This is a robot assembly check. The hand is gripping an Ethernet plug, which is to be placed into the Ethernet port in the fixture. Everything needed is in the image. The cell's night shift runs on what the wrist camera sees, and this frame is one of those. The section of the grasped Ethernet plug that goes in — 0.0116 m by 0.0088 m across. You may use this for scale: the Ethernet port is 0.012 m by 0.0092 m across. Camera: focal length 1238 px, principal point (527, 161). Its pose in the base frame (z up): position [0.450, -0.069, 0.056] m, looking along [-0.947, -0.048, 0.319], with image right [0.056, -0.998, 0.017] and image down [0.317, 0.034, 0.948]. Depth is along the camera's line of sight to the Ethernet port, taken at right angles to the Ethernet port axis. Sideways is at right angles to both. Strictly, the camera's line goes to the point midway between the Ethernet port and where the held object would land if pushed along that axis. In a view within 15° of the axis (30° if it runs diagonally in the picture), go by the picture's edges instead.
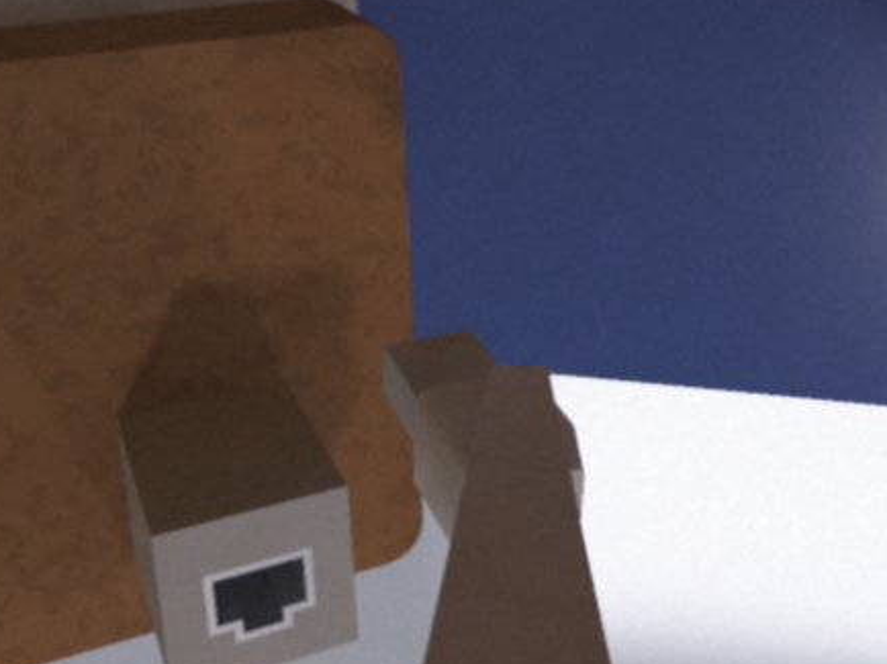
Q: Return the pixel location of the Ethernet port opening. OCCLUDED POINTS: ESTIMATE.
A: (260, 591)
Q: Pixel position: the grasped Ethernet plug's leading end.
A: (426, 358)
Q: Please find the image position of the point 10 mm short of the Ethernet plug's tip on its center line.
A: (455, 401)
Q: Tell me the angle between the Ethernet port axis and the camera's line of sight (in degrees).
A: 38 degrees
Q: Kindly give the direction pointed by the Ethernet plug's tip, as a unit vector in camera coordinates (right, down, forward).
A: [-0.42, -0.38, 0.82]
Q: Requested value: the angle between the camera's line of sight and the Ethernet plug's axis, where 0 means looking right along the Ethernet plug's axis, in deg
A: 38 degrees
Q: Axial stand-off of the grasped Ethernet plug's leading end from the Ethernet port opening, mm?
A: 6 mm
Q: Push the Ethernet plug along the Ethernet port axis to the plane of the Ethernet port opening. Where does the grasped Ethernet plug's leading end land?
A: (408, 337)
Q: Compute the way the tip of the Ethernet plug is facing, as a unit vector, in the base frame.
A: [-0.92, 0.37, -0.11]
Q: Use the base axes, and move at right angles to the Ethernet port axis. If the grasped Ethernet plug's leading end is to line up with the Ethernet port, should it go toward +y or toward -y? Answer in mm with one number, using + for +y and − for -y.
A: 21
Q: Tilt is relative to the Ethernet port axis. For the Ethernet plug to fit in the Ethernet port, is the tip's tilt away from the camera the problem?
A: No
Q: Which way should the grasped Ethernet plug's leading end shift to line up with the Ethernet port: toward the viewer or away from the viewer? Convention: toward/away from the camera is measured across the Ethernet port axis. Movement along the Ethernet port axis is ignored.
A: Away
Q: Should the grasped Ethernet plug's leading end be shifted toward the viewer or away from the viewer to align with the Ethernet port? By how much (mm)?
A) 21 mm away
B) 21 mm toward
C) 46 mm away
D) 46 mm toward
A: A
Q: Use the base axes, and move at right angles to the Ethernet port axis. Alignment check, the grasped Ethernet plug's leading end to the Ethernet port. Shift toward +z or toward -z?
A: +z
